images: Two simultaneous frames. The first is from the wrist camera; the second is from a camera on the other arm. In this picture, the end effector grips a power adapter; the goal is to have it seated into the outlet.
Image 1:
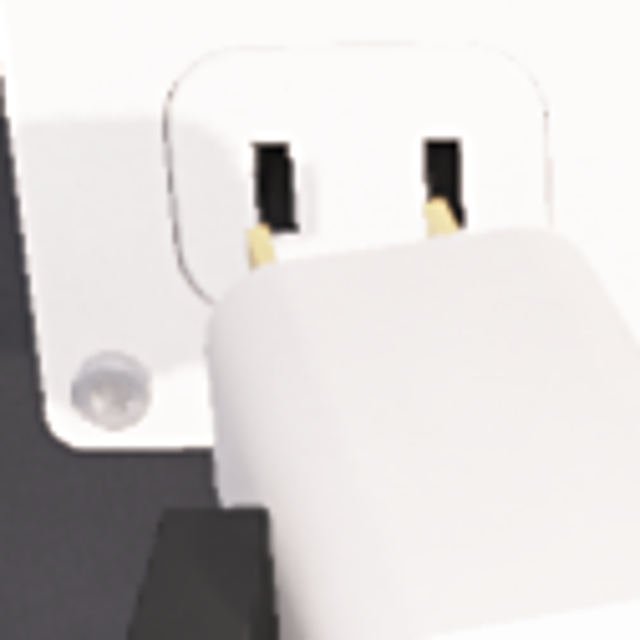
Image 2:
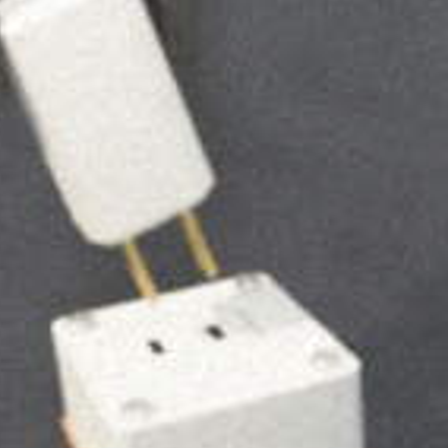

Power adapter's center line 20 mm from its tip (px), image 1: (407, 388)
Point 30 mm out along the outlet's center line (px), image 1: (327, 387)
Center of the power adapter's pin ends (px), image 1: (346, 251)
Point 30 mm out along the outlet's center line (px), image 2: (169, 201)
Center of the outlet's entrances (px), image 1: (359, 186)
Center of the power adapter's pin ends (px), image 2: (181, 286)
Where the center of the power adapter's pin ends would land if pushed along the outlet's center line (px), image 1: (358, 175)

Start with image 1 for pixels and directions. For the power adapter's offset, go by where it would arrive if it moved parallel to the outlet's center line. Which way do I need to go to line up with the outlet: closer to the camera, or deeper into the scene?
Deeper into the scene.

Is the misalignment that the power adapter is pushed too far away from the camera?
No

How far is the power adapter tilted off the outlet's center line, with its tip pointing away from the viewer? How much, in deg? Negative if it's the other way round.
+2.8

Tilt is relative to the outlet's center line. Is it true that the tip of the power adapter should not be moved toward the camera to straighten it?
No

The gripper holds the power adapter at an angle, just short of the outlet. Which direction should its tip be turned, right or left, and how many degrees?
Right, 15.5 degrees

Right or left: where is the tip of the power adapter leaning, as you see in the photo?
left
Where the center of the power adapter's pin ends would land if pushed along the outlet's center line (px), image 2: (187, 341)
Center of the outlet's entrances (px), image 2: (186, 339)
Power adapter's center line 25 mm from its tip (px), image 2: (133, 177)
